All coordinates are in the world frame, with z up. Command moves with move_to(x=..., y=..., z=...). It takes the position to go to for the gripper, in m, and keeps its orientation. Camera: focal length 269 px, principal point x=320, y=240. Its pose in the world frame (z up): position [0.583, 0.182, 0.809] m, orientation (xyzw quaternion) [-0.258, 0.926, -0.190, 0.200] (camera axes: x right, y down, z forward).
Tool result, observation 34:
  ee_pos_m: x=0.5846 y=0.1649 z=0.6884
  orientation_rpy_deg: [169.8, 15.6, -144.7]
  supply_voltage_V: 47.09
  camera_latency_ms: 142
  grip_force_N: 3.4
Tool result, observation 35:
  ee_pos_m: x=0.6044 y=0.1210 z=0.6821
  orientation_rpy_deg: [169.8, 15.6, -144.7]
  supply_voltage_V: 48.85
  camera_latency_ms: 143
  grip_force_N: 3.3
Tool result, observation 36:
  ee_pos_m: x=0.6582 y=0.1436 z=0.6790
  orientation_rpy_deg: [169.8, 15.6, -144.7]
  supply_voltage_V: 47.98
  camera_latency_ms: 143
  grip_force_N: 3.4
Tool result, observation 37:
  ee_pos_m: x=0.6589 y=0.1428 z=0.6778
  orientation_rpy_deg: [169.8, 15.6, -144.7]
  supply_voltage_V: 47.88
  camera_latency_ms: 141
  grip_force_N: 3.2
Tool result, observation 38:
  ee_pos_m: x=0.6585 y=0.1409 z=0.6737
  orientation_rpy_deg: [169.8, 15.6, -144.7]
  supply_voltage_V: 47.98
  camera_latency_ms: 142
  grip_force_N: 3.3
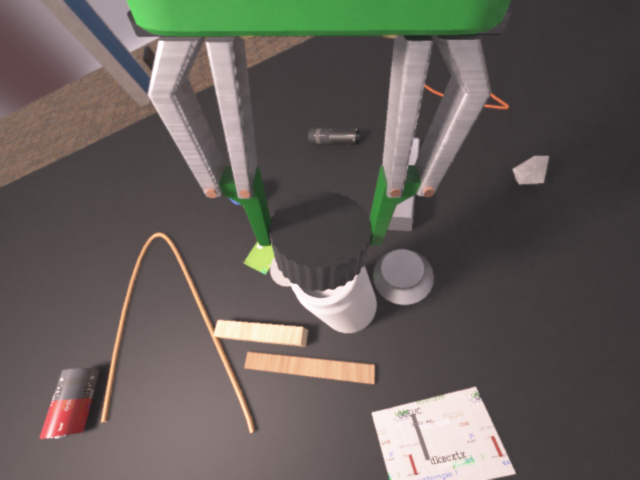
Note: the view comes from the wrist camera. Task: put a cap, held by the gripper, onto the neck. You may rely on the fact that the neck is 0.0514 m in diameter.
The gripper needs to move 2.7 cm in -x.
move_to(x=0.6315, y=0.1409, z=0.6737)
